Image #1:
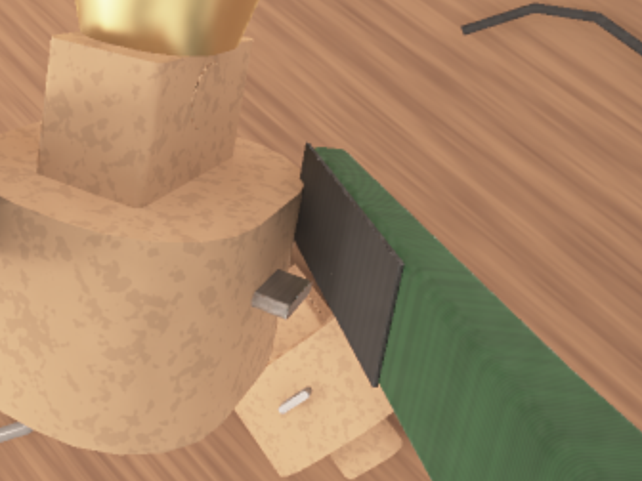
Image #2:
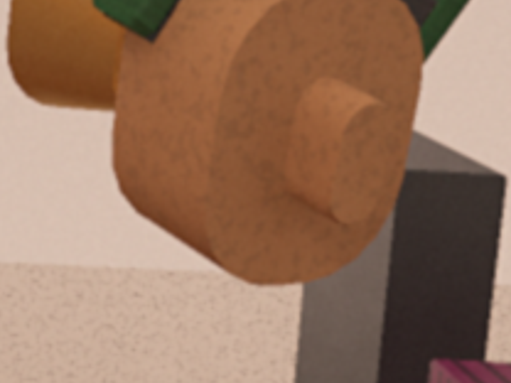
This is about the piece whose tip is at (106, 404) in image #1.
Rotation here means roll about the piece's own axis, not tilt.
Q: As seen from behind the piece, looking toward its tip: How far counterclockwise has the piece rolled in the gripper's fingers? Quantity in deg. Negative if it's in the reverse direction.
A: -31.6
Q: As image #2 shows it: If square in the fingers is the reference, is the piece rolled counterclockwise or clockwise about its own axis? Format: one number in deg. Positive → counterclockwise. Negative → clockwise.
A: 31.6
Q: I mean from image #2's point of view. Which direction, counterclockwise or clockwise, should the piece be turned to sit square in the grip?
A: clockwise
